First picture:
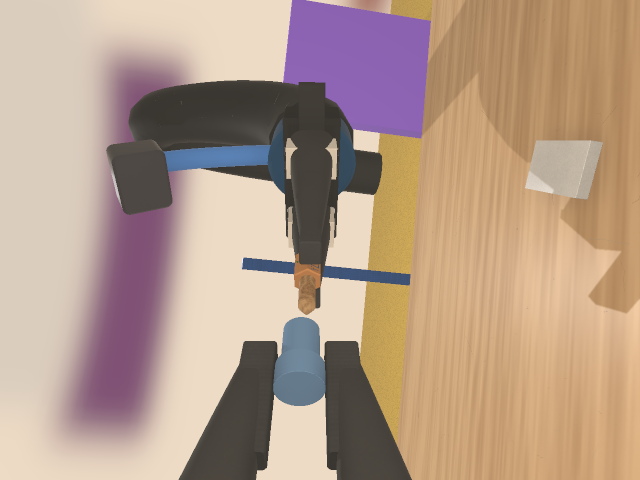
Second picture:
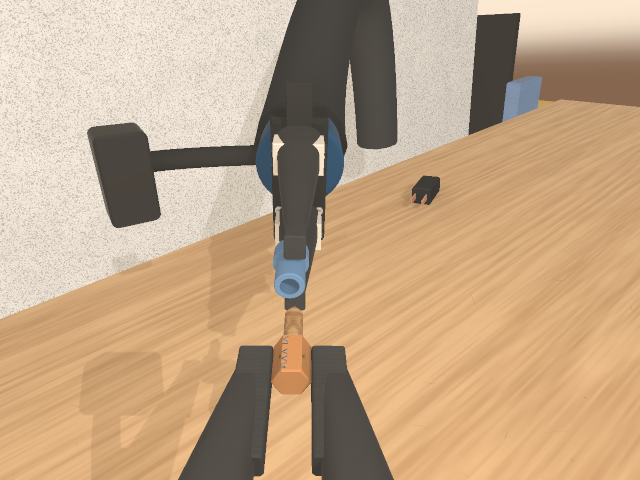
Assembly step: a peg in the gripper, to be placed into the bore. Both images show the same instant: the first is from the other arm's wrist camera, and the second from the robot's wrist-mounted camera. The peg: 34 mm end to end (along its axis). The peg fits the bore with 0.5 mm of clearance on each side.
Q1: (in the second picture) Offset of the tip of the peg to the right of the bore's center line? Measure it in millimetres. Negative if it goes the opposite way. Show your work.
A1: Tip at [294, 307], bore at [289, 286]
Gap along the axis ≈ 10.7 mm
Pushed straight in, it lands at [295, 289]
Its miss has a component of 5.8 px right
Scale that way ≈ 2.61 px/mm
Offset = 5.8 / 2.61 = 2.2 mm
Answer: 2.2
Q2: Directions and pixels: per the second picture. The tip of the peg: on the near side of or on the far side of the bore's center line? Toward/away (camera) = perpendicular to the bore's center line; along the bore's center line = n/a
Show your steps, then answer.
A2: The second picture: tip at [294, 307], bore at [289, 286]
The first picture: tip at [306, 313], bore at [301, 329]
Let g be the gap along the axis, d the offset away from the second picture's camera, and s the offset to the right in the second picture
s ≈ 2.2 mm
In the second picture it looks 7.6 mm out along the axis: 0.6 g + 0.8 d - 0.01 s = 7.6
In the first picture it looks 1.6 mm across the axis (right is positive): 1.0 d + 0.08 s = 1.6
Solving: g = 10.8 mm, d = 1.4 mm
Answer: far side
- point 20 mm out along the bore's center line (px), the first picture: [302, 292]
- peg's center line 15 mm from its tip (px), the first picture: [307, 287]
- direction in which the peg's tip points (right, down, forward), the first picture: [0.01, 0.52, -0.86]
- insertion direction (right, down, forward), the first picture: [0.01, 0.52, -0.86]
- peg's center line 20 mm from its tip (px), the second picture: [292, 348]
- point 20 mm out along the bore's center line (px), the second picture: [287, 322]
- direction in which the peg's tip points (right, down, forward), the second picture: [-0.03, -0.51, 0.86]
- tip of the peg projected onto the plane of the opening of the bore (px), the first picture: [306, 334]
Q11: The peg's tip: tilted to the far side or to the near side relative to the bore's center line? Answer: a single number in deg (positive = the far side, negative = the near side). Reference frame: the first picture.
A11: 0
